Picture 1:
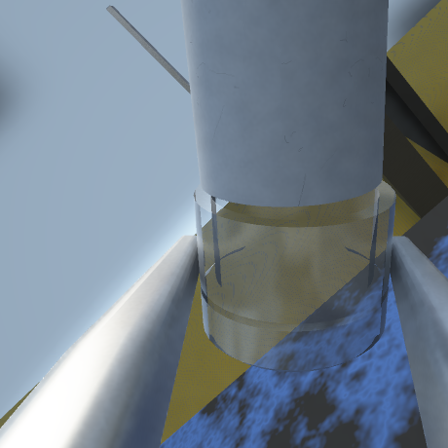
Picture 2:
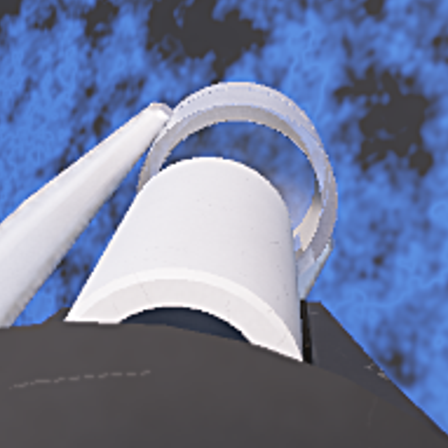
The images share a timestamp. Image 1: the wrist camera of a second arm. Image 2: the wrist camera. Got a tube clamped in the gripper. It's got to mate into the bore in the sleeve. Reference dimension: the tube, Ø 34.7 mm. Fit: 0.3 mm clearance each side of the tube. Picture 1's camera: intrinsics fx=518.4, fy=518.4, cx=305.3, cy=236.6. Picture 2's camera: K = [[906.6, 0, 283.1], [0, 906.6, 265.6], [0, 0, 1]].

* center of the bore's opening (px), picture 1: (295, 190)
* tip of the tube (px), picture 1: (291, 176)
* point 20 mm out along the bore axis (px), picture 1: (295, 93)
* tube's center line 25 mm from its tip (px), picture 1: (286, 37)
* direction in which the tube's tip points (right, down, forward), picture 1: [0.02, 0.92, 0.39]
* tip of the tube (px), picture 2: (209, 240)
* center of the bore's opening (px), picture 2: (237, 204)
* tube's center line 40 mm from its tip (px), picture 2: (194, 309)
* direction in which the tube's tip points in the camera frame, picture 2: [-0.01, -0.32, 0.95]
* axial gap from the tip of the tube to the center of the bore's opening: 5.4 mm
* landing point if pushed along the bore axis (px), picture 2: (210, 232)
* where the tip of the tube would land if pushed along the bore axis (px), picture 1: (291, 203)
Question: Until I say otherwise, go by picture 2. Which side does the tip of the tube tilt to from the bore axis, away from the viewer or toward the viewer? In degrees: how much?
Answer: away, 1°
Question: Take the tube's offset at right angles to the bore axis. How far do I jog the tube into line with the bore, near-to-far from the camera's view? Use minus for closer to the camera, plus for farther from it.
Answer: -6.6 mm
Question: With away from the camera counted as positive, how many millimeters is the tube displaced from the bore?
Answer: 6.6 mm
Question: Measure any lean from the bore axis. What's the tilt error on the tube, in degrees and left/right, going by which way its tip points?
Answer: 2° right
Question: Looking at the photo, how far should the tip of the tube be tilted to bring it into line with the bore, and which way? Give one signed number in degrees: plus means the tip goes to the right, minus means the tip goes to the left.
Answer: -2°
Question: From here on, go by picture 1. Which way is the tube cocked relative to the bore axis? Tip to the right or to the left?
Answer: right
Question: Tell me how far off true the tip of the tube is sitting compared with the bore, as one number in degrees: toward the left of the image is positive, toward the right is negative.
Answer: -2°
